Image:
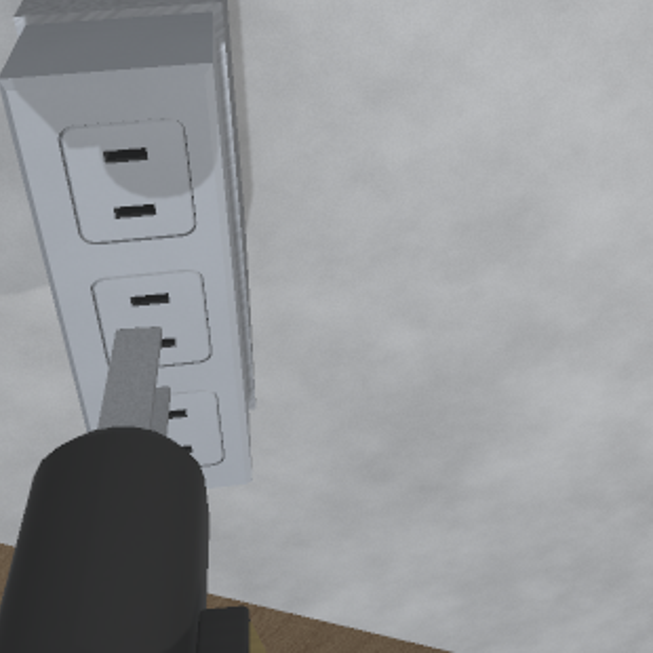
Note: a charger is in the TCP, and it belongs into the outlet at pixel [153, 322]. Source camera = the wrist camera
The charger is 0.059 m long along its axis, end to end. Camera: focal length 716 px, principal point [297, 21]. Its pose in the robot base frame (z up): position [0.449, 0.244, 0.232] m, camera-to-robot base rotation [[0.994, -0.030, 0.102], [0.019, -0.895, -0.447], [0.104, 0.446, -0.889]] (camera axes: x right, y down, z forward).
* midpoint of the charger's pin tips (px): [144, 360]
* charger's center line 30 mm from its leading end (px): [111, 601]
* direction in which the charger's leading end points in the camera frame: [-0.07, -0.44, 0.89]
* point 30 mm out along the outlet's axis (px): [140, 471]
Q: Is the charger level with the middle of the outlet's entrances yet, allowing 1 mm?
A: no
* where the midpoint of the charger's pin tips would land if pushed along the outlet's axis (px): [159, 210]
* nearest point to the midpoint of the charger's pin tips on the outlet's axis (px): [139, 482]
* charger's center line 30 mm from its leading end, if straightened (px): [121, 601]
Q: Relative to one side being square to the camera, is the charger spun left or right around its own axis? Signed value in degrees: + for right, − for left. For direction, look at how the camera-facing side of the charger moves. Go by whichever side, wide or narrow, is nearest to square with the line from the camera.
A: -12
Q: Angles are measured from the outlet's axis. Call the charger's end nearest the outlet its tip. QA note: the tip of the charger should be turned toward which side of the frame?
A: Left
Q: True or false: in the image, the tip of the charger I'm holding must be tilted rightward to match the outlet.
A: False
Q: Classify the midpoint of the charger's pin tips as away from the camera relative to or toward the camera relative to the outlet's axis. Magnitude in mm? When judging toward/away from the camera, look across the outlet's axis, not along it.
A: toward, 29.0 mm
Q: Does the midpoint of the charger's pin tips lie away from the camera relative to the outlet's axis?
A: no
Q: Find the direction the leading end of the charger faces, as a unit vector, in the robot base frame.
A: [0.04, -0.01, -1.00]
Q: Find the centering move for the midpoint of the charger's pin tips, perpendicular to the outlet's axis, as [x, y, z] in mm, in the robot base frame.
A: [-3.0, -28.8, 0.0]
